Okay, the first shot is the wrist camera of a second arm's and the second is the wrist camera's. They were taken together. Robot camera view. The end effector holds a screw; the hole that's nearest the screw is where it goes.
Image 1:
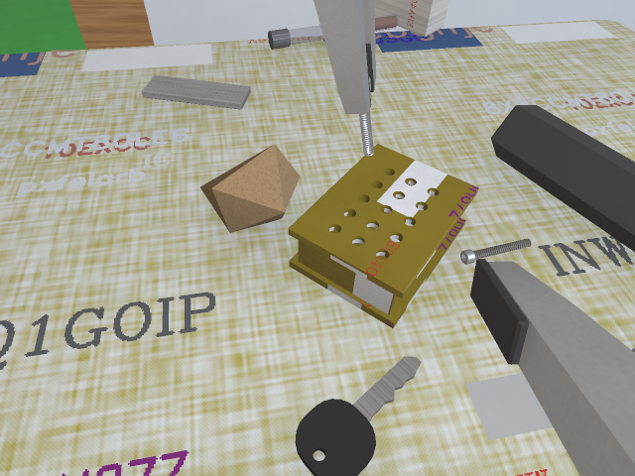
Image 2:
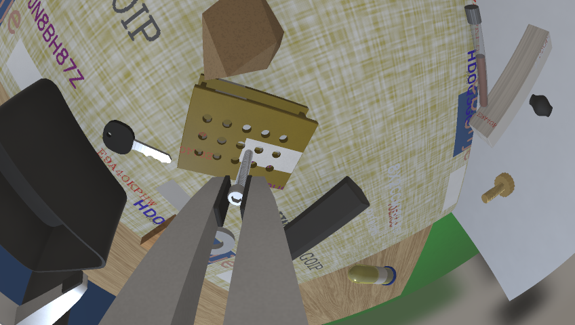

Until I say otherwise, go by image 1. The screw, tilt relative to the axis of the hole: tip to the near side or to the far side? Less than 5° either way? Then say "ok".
Far side
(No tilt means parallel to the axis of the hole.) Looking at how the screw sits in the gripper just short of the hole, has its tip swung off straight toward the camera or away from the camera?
Its tip has swung 9° away from the camera.
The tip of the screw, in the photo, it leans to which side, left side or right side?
right
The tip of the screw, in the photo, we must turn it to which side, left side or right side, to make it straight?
left
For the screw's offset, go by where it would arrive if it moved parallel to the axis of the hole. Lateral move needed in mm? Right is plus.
1 mm
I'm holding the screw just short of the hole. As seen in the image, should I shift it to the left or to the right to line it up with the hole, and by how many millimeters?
To the right, 1 mm
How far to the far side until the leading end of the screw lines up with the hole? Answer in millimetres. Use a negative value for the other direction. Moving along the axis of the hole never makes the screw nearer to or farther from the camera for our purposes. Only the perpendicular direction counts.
0
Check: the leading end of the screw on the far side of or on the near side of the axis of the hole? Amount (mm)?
0 mm
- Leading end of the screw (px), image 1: (368, 152)
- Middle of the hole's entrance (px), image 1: (363, 198)
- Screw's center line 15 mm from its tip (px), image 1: (365, 123)
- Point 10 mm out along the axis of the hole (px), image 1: (366, 180)
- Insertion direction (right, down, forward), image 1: [-0.03, 0.66, 0.75]
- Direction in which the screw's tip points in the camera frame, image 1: [0.17, 0.55, 0.81]
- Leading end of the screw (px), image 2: (249, 153)
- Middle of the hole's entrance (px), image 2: (246, 129)
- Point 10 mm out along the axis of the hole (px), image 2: (247, 138)
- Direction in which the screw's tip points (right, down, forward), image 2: [-0.02, -0.46, 0.89]
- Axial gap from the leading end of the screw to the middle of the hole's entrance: 24 mm
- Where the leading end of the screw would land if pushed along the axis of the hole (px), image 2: (246, 127)
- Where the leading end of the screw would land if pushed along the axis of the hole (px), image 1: (362, 198)
